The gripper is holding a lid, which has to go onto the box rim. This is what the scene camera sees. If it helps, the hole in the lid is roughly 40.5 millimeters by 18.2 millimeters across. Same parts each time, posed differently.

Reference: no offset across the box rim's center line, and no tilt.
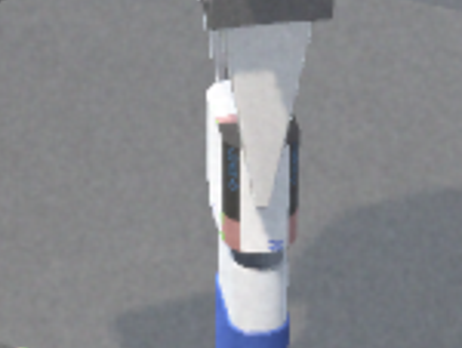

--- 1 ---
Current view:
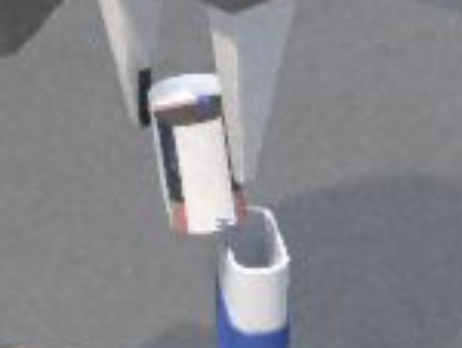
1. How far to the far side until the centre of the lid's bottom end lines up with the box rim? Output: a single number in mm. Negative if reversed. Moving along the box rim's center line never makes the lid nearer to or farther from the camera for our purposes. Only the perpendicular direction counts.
-10

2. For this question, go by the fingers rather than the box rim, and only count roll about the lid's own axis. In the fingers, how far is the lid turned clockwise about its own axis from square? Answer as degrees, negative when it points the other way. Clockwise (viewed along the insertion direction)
32

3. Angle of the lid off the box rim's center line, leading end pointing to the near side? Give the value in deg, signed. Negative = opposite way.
8

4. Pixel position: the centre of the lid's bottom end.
(204, 205)

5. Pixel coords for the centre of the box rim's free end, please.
(252, 238)

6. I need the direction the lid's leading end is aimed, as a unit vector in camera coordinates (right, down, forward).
[0.17, 0.83, 0.53]

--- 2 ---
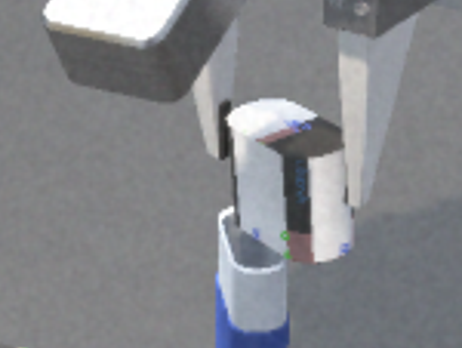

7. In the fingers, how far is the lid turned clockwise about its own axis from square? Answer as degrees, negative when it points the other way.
19

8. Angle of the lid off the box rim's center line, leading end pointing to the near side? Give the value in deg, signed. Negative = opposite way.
3

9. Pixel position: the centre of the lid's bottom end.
(293, 231)

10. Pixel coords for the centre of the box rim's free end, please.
(252, 238)

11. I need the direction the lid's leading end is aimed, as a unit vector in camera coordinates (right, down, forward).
[0.12, 0.79, 0.61]

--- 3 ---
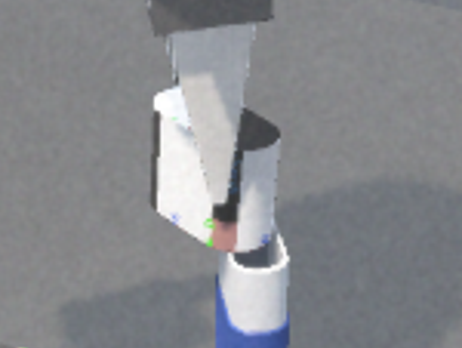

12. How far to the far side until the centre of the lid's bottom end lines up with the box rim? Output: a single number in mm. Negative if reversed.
-11

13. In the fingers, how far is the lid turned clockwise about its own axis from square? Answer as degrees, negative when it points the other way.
-31

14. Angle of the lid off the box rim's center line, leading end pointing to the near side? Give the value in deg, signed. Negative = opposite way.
1

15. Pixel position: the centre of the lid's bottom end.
(210, 218)

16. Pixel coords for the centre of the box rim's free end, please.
(252, 238)

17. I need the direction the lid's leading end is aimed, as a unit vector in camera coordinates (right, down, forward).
[-0.02, 0.76, 0.65]

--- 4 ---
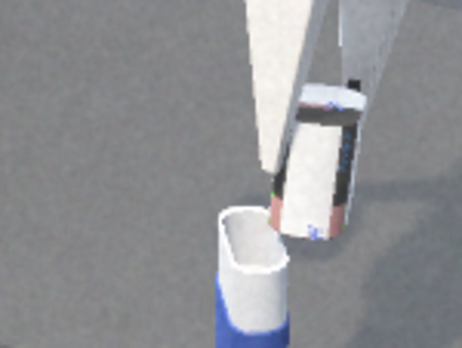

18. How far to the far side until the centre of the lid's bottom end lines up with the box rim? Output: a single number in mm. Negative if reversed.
-4

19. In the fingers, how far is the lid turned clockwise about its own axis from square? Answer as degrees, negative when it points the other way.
-23

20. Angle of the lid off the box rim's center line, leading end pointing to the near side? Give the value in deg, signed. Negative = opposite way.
12

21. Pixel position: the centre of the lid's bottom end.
(309, 215)

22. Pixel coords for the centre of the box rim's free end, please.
(252, 238)

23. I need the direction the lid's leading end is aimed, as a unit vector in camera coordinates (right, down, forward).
[-0.07, 0.87, 0.48]

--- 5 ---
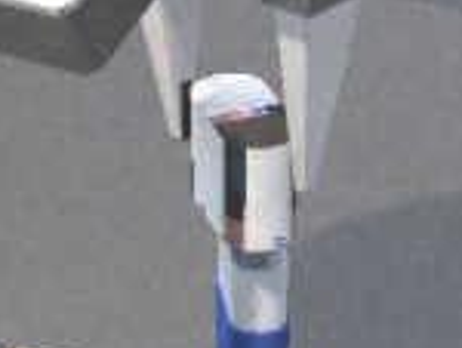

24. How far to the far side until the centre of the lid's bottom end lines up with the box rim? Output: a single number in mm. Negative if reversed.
5

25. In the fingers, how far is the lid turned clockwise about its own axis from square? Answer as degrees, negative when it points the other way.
27

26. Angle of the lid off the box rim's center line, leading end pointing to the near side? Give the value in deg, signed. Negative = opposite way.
-2

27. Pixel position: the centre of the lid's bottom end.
(243, 212)

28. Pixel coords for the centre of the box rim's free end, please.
(252, 238)

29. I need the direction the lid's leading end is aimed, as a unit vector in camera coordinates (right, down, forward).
[0.04, 0.74, 0.67]

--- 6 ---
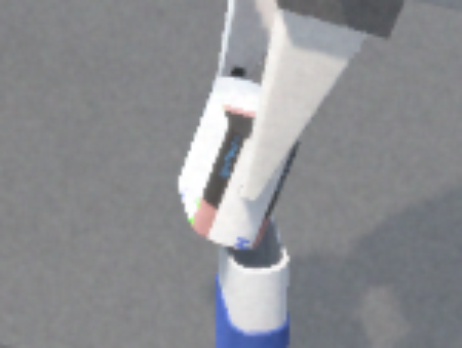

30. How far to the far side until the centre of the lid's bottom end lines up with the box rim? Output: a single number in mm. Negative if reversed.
-9

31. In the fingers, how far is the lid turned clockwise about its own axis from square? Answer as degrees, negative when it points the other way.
0

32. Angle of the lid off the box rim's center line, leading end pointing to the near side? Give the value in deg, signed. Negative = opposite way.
5

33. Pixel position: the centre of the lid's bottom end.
(218, 211)

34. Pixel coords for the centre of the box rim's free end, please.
(252, 238)

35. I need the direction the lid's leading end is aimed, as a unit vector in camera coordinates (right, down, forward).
[-0.30, 0.76, 0.58]

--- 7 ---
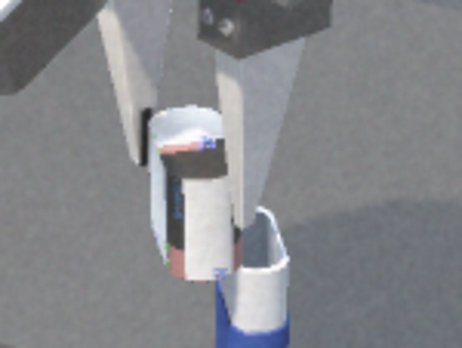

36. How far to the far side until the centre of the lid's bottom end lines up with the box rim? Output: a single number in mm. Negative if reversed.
2

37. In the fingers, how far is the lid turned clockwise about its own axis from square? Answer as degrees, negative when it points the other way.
28

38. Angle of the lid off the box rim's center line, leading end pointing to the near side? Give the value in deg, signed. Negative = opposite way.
0

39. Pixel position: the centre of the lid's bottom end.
(195, 242)

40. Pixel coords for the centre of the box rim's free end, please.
(252, 238)

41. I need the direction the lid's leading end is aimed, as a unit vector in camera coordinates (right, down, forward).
[0.05, 0.76, 0.65]
